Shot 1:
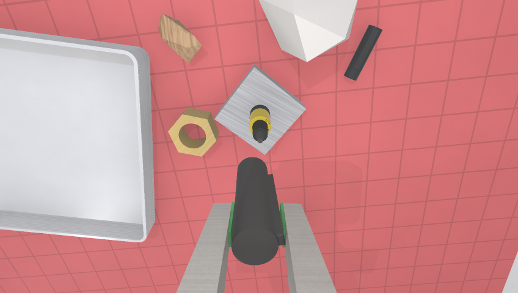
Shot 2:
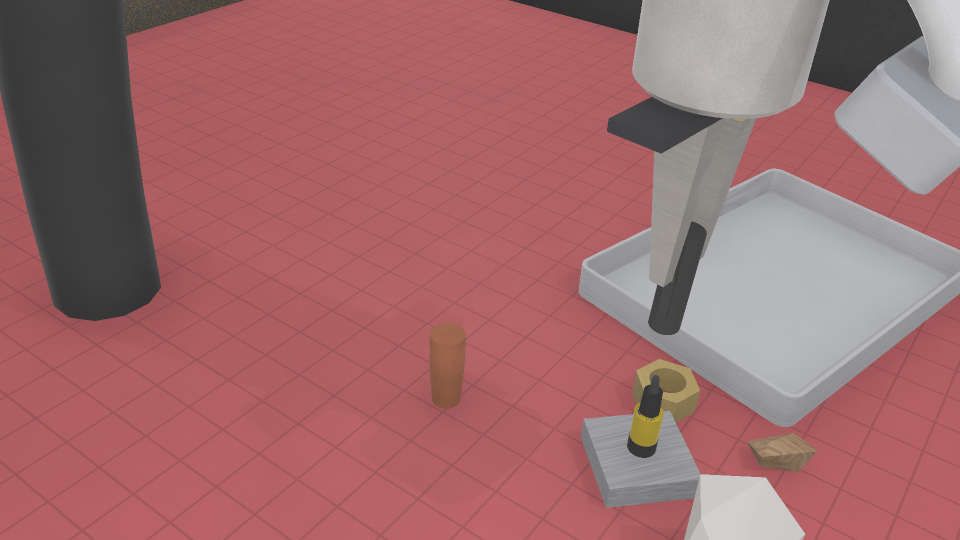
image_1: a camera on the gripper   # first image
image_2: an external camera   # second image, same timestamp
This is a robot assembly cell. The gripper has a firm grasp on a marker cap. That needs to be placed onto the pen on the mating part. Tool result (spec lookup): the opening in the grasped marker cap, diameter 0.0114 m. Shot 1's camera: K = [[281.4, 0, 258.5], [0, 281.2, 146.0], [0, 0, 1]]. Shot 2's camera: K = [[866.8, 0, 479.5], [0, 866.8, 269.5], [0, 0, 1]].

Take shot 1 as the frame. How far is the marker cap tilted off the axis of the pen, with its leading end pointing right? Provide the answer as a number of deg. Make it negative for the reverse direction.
-2
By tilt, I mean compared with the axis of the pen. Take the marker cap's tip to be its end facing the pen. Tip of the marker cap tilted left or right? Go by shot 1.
Left
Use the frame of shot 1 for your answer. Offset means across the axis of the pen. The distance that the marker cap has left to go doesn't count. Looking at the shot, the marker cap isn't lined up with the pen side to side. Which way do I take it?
Right
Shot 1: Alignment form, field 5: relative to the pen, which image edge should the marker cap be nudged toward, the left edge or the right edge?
Right edge
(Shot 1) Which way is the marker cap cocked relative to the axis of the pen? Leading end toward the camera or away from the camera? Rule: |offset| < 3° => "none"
Away
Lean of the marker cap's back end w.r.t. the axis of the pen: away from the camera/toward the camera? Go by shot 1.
Toward
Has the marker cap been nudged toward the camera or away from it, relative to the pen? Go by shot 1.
Away from it
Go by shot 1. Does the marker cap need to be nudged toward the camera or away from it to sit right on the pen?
Toward it
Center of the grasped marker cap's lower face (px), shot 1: [252, 170]
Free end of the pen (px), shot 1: [260, 140]
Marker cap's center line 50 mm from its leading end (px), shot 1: [254, 236]
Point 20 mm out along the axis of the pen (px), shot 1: [260, 156]
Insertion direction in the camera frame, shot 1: [0.00, -0.43, 0.90]
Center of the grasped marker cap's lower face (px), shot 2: [664, 324]
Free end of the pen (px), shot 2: [656, 377]
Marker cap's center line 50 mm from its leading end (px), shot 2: [686, 240]
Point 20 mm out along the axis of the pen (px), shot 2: [663, 345]
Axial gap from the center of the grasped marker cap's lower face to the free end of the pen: 28.4 mm
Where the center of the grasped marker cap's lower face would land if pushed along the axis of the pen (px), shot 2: [654, 369]
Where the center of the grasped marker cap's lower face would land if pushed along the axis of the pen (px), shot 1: [253, 146]
